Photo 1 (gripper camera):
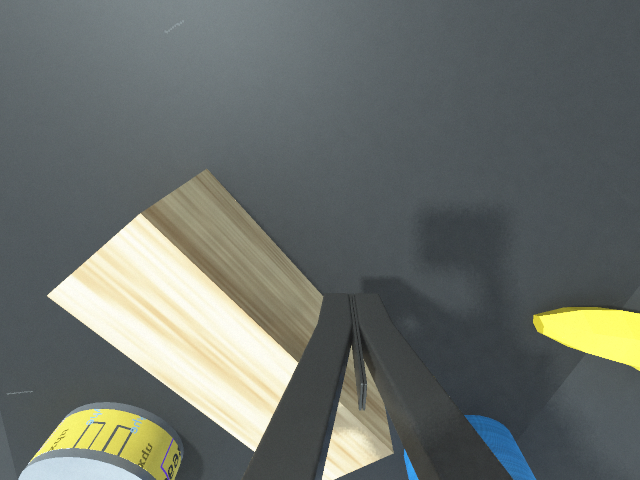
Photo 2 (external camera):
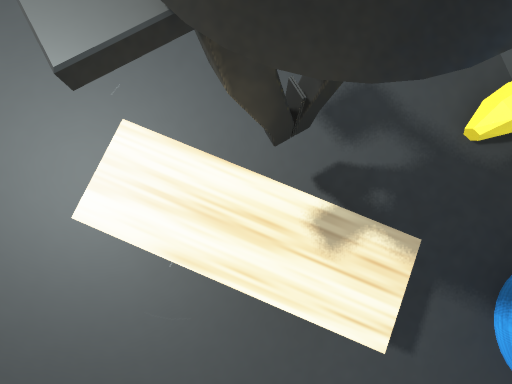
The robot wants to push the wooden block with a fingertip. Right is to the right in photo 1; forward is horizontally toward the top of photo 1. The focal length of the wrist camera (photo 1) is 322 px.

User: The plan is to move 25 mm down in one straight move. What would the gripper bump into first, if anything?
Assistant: Nothing

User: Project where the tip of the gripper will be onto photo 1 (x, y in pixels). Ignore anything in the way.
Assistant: (346, 269)

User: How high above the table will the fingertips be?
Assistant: 25 mm

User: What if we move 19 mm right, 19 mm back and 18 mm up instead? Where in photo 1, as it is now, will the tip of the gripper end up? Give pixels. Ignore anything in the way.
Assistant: (408, 383)

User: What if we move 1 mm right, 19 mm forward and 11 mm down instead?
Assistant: (352, 244)
